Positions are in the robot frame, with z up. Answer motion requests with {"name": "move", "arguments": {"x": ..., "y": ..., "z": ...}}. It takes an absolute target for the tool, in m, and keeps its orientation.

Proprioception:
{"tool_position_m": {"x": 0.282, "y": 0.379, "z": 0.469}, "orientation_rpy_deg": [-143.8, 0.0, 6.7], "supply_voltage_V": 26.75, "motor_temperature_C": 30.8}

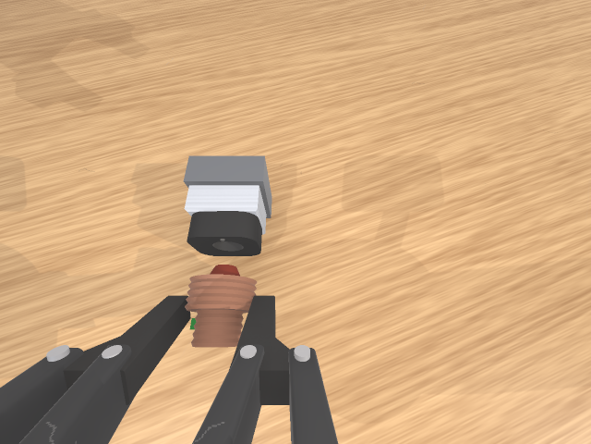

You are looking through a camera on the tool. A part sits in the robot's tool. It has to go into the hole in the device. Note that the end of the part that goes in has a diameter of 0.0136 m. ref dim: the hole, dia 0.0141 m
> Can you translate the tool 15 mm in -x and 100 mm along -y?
{"name": "move", "arguments": {"x": 0.267, "y": 0.279, "z": 0.469}}

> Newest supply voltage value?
26.75 V
